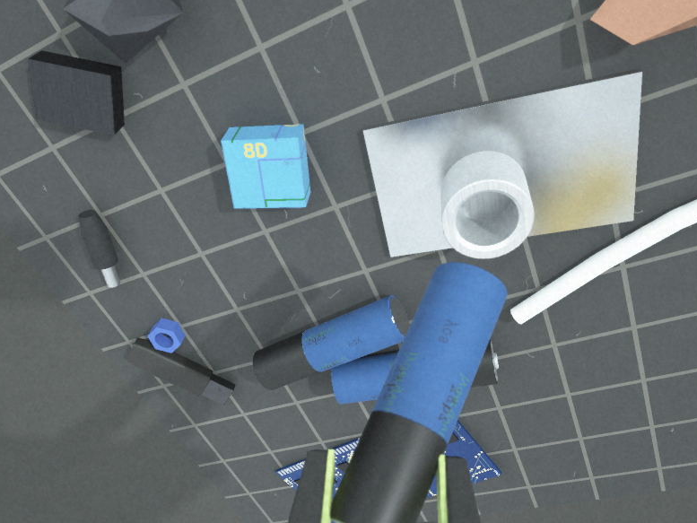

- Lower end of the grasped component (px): (470, 282)
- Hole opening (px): (487, 221)
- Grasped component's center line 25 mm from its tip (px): (432, 372)
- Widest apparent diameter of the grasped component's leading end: 76 px
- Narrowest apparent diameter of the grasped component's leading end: 35 px
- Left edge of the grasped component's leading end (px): (435, 274)
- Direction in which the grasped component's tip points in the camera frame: [0.43, -0.86, 0.28]
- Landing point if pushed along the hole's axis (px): (463, 195)
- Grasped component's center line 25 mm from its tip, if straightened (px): (476, 349)
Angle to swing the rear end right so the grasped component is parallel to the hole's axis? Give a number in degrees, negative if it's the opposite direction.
+25
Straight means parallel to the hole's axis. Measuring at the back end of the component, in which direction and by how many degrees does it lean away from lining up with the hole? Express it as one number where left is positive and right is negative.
+25°
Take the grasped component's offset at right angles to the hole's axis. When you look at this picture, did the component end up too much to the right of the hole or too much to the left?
left
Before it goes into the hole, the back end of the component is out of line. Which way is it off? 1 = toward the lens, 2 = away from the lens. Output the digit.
2
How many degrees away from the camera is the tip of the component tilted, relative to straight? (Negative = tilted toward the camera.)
-24°
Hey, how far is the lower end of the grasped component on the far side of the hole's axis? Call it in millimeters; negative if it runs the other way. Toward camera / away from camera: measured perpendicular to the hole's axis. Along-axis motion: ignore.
-10
